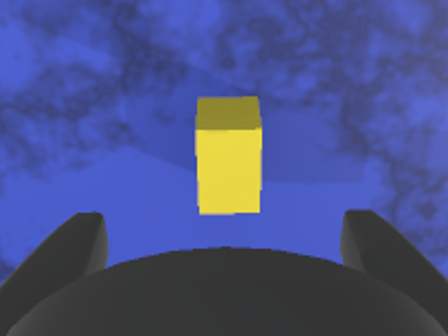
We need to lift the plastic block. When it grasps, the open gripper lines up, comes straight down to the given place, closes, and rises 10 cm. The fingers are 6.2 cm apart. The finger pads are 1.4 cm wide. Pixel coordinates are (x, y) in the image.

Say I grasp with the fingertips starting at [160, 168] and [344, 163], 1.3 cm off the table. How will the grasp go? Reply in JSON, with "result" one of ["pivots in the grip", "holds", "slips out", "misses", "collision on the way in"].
{"result": "holds"}
